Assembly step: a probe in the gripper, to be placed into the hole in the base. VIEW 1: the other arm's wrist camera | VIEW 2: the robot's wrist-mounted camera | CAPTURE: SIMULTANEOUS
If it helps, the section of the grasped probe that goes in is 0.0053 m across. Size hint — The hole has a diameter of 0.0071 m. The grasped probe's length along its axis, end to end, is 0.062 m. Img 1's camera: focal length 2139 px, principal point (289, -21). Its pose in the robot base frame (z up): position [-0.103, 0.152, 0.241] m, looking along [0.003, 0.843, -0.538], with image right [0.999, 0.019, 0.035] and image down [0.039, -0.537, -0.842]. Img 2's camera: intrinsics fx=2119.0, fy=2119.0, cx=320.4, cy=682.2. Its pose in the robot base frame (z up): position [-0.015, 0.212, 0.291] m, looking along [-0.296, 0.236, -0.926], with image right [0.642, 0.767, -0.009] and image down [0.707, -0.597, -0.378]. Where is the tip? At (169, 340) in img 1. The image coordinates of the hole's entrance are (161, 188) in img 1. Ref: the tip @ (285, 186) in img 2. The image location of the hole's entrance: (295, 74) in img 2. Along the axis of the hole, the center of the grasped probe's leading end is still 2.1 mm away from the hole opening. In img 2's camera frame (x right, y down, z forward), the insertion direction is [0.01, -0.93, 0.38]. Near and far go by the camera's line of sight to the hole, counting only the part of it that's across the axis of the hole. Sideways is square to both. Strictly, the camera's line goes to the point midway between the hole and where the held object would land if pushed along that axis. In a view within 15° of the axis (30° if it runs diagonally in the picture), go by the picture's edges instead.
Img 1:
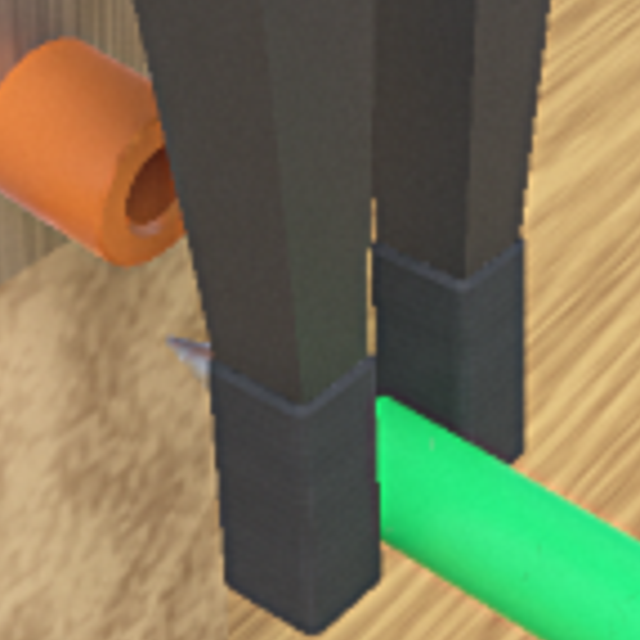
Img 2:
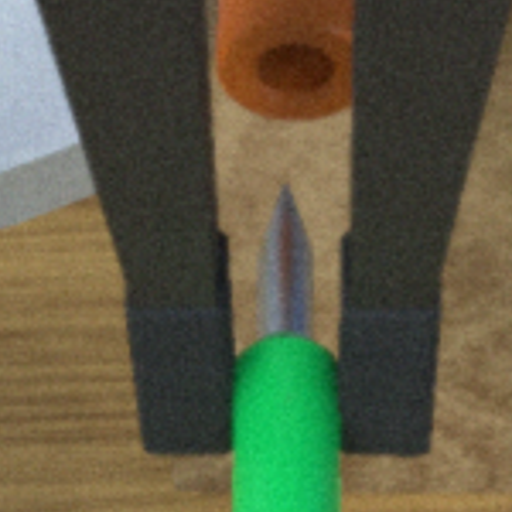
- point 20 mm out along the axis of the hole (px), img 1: (353, 304)
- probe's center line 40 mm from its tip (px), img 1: (573, 580)
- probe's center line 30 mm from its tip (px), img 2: (286, 457)
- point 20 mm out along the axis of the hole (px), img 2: (292, 264)
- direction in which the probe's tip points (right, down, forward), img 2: [-0.01, -0.91, 0.41]
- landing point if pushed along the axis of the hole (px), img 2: (285, 168)
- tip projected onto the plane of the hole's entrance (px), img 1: (151, 328)
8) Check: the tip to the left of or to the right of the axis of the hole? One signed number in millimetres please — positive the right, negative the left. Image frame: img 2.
-0.7
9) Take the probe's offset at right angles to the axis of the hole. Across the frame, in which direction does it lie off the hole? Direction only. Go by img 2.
left
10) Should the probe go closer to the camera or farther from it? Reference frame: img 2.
Closer
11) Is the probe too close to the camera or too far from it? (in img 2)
Too far
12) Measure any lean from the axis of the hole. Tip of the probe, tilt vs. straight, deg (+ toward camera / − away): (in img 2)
-2°
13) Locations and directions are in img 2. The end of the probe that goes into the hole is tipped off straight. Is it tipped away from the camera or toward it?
away
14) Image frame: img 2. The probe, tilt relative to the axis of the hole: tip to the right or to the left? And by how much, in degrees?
left, 1°
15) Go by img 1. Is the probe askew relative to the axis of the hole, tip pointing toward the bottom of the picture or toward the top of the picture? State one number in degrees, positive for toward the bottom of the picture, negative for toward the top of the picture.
2
